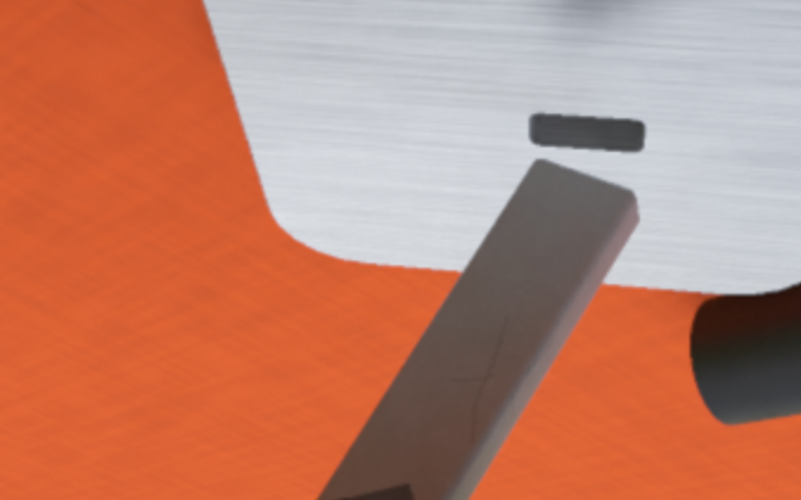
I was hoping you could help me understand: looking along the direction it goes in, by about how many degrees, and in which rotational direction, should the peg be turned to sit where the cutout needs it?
8° clockwise
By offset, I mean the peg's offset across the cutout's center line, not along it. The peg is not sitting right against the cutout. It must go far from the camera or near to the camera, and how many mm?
Far from the camera, by 4.9 mm.
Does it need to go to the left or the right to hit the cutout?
left
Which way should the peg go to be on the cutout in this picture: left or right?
left
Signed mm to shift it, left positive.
0.8 mm
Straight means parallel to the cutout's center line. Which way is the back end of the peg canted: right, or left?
It's canted left.
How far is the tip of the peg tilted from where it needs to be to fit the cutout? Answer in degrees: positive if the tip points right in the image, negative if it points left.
+22°
